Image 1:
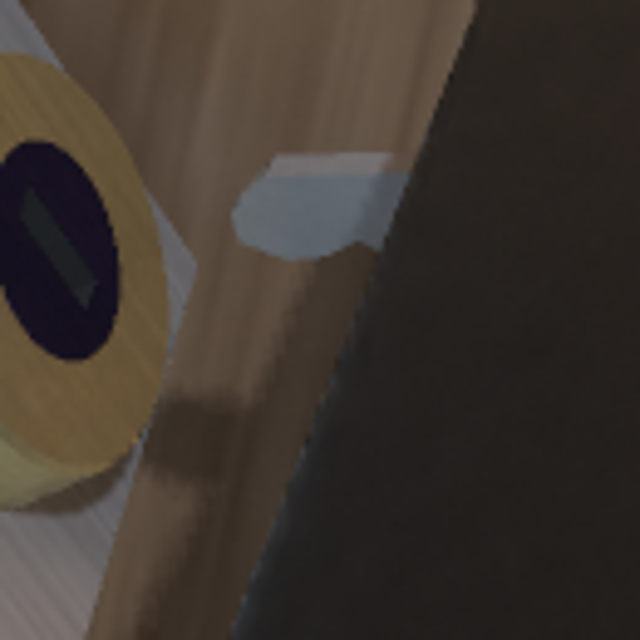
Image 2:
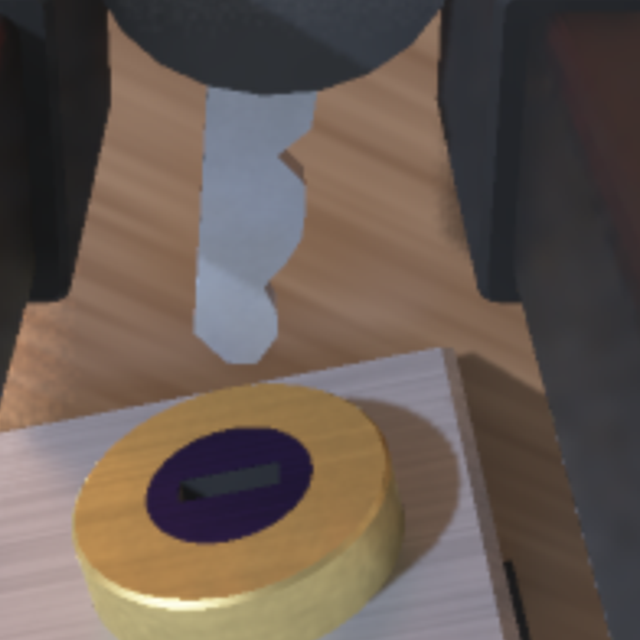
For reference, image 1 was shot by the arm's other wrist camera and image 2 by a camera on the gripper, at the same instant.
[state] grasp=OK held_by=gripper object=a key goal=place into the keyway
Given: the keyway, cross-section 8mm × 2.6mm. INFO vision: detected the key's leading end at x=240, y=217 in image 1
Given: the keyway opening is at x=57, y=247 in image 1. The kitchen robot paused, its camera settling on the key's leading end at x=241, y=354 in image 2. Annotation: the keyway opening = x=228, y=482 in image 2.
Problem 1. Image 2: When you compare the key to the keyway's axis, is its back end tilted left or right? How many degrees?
13° right
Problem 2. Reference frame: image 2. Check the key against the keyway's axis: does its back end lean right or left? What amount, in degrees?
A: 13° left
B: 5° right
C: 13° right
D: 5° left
C
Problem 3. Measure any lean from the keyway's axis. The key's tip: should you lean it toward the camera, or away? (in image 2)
toward
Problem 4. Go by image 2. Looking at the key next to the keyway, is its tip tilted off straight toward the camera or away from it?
Its tip is tilted off away from the camera.
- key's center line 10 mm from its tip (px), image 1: x=390, y=213
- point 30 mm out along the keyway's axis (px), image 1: x=480, y=53
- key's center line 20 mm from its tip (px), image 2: x=257, y=147
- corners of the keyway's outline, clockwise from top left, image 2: x=179, y=481, x=278, y=462, x=279, y=483, x=178, y=503
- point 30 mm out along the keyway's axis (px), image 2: x=133, y=147
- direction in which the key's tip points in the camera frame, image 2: [-0.07, 0.82, 0.57]
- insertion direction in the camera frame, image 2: [0.21, 0.90, 0.39]
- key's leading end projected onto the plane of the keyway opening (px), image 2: x=273, y=471
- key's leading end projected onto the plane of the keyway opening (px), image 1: x=88, y=286
